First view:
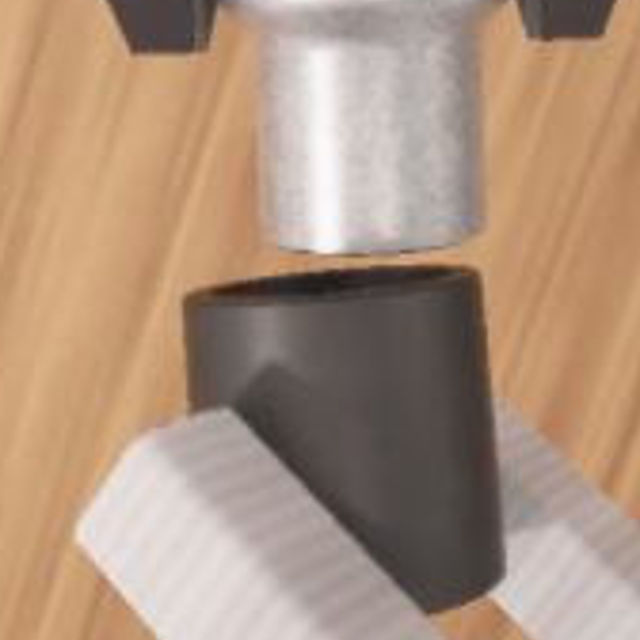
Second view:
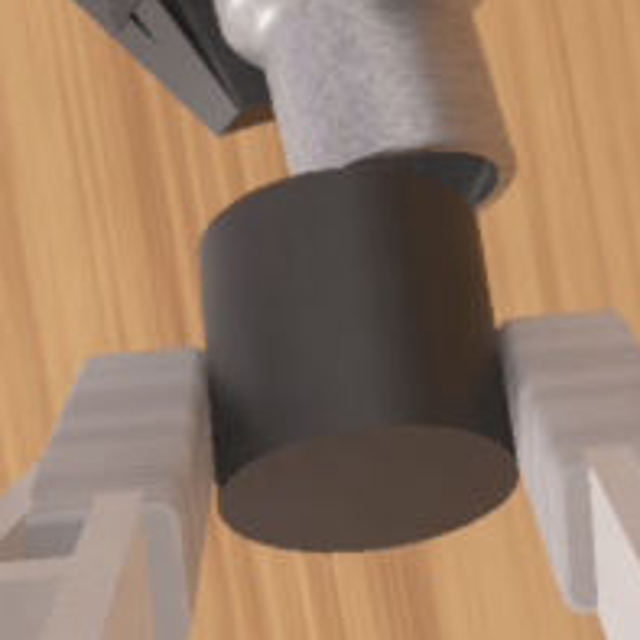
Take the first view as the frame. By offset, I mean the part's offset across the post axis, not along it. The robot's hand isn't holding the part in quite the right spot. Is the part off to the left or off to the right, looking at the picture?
It's off to the left.

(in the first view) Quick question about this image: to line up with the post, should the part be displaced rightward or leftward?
It should be displaced rightward.

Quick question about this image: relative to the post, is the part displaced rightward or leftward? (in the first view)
It's displaced leftward.

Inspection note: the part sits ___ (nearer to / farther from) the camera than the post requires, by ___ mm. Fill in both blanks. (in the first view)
Nearer to, 5 mm

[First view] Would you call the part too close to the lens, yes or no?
Yes

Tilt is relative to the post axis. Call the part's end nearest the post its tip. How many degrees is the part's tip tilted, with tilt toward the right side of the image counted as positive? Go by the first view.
-2°

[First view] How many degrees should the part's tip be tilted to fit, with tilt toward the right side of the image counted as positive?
2°

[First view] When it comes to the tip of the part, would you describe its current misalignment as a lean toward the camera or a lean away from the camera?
Away
